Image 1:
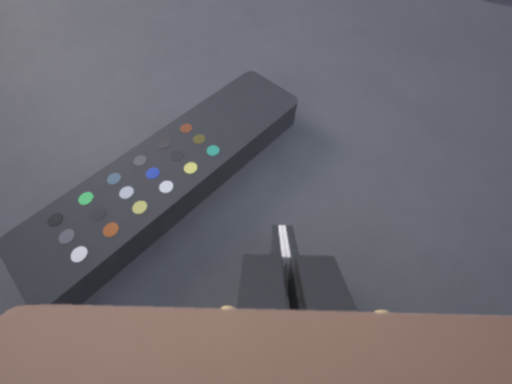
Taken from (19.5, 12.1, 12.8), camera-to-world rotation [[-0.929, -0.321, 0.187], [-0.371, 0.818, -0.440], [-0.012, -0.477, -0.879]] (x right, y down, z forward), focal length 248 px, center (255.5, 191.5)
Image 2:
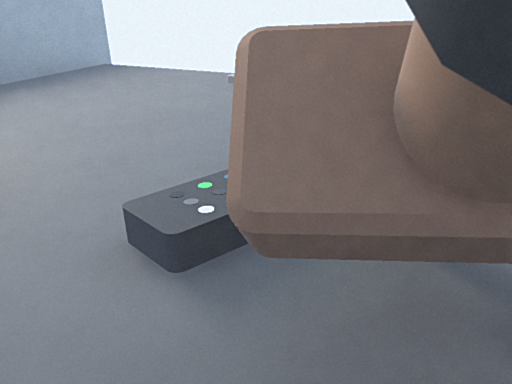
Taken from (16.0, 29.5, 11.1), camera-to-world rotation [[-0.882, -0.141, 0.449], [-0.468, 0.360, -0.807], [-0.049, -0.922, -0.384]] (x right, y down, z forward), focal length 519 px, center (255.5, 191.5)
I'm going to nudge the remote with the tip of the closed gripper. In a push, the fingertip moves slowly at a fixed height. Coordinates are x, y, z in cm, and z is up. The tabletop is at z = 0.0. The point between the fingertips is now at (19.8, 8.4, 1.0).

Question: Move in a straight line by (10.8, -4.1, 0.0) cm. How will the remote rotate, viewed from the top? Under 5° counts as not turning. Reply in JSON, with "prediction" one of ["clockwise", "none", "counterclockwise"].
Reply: {"prediction": "counterclockwise"}

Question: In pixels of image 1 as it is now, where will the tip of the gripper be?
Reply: (142, 124)

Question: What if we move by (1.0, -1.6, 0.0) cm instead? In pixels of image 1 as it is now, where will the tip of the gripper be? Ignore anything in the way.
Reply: (273, 209)
